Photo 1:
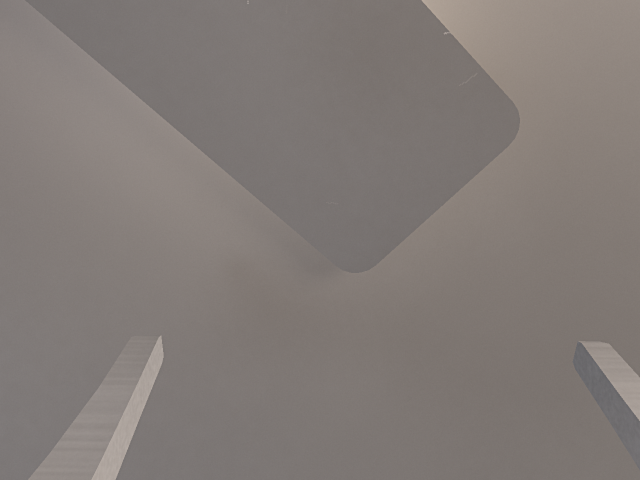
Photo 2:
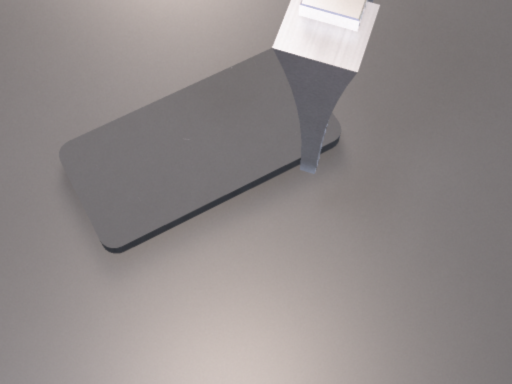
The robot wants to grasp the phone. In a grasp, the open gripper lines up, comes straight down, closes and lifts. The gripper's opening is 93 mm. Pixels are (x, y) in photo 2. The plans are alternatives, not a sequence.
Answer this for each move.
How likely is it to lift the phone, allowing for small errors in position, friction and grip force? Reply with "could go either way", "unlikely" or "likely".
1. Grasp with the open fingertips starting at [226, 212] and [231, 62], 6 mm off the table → could go either way
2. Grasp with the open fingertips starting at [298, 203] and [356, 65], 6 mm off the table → unlikely
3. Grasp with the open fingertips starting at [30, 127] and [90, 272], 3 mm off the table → unlikely
